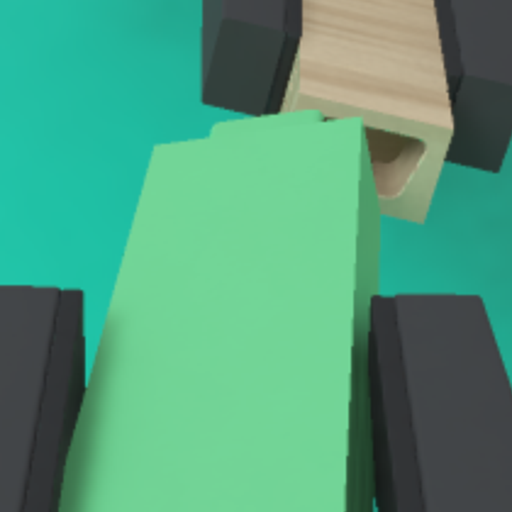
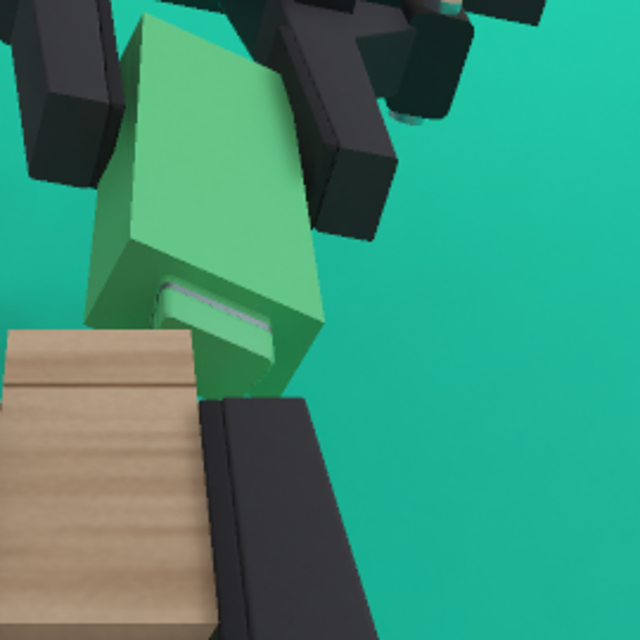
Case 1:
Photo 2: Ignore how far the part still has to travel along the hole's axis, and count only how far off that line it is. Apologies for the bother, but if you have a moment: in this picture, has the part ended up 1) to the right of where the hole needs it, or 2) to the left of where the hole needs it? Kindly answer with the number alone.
1

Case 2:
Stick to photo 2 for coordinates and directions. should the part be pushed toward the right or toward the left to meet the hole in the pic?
toward the left

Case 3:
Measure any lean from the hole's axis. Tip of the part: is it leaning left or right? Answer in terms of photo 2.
Left.
